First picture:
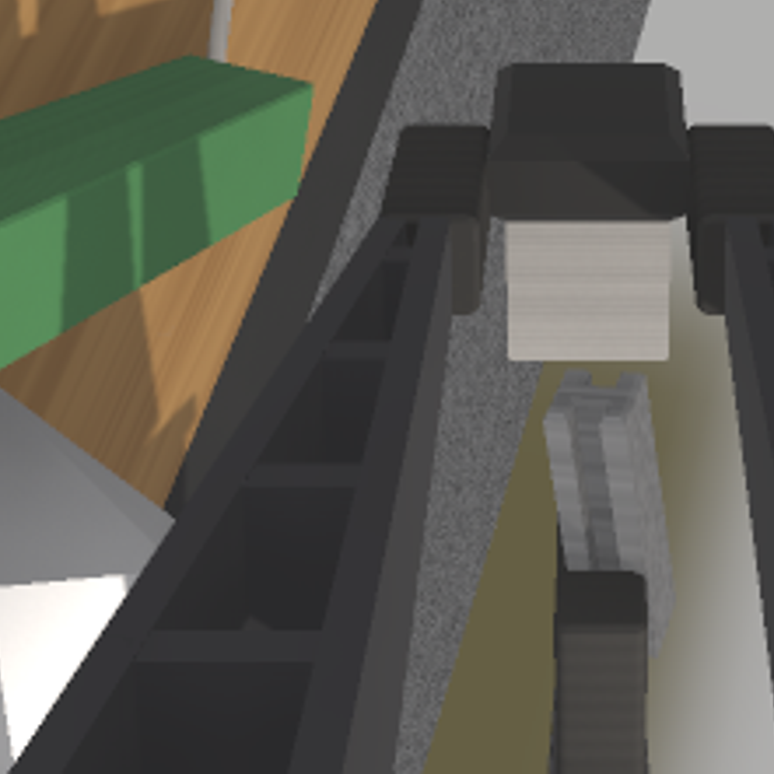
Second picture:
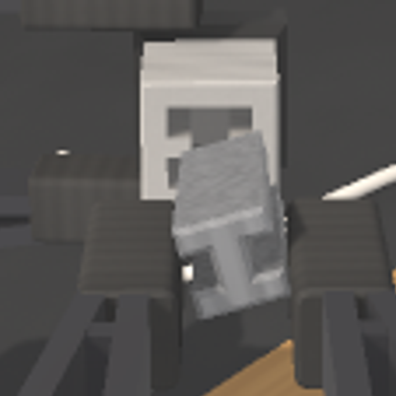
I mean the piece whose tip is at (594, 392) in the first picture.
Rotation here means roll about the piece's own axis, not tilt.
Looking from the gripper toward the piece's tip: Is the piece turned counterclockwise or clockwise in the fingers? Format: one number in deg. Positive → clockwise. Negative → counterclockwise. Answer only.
-16
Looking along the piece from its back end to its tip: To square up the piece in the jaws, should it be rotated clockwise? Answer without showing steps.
yes
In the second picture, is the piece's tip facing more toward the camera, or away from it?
away
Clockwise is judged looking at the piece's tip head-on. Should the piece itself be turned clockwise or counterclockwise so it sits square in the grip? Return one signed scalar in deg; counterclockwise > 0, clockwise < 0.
16
